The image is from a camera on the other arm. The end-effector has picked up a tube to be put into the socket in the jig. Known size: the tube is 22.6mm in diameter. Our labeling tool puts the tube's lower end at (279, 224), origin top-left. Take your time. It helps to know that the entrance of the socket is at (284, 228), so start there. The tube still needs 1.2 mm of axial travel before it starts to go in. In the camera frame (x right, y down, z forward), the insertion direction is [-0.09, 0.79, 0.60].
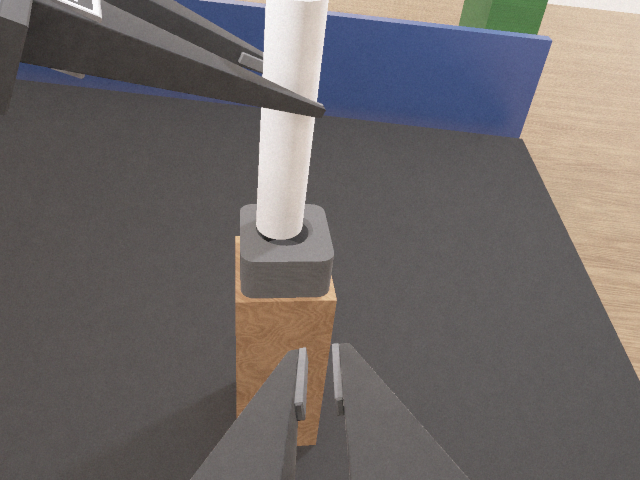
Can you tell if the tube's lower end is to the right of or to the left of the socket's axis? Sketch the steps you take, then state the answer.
Leading end at (279, 224), socket at (284, 228)
Gap along the axis ≈ 1.2 mm
Pushed straight in, it lands at (279, 226)
Its miss has a component of 5.5 px to the left
Scale that way ≈ 2.04 px/mm
Offset = 5.5 / 2.04 = 2.7 mm
Answer: left

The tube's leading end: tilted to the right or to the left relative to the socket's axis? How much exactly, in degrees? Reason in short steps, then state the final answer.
Leading end at (279, 224)
50 mm back along its center line: (286, 134)
If it were straight, that would be at (284, 131)
The difference has a component of 2.7 px to the right
At about 2.32 px/mm, that's 2.7 / 2.32 = 1.2 mm
Its rear end leans asin(1.2 / 50) = 1° that way, so its leading end points to the left
Answer: 1° left

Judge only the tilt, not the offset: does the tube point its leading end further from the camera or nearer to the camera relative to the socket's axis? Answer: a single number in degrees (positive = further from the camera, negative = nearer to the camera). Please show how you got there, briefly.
If it were straight, the tube would be seen about 54° from end-on
It's seen about 51° from end-on
Its rear end leans 54 - 51 = 3° nearer to the camera, so its leading end points further from the camera
Answer: 3
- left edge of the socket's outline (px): (260, 226)
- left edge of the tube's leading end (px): (256, 222)
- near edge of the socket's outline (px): (283, 243)
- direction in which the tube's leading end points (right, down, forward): [-0.11, 0.75, 0.65]
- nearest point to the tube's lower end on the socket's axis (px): (284, 226)
